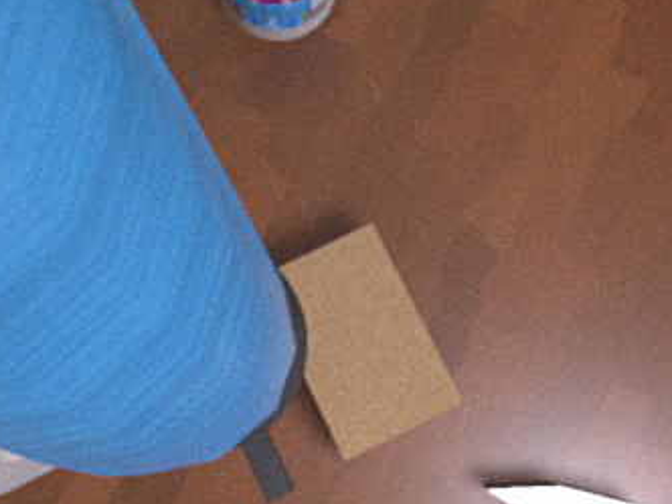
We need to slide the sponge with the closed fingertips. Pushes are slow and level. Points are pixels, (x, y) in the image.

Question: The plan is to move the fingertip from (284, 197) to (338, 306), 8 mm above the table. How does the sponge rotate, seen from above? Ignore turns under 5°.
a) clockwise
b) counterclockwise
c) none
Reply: c
